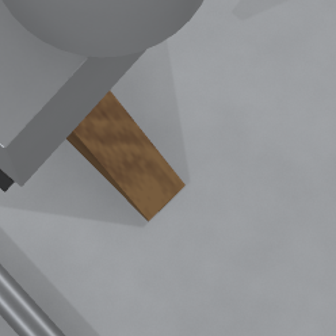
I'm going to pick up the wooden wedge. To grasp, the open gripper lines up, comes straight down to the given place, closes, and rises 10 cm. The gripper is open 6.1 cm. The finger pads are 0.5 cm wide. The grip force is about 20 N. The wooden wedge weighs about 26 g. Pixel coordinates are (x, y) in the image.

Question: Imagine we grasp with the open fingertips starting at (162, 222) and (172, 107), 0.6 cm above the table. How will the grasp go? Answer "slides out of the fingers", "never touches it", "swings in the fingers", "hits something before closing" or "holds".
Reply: slides out of the fingers
